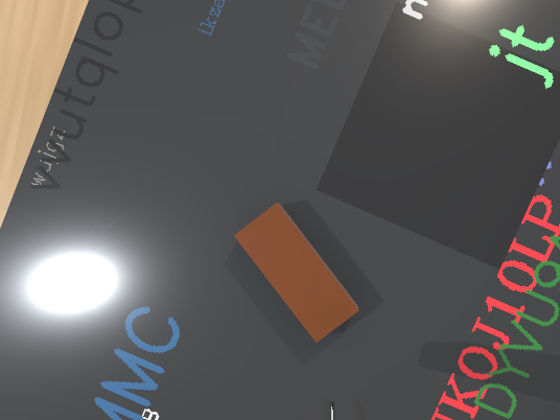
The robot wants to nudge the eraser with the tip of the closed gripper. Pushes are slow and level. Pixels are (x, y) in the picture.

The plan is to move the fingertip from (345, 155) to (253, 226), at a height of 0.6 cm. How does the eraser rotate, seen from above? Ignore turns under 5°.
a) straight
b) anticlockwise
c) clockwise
b
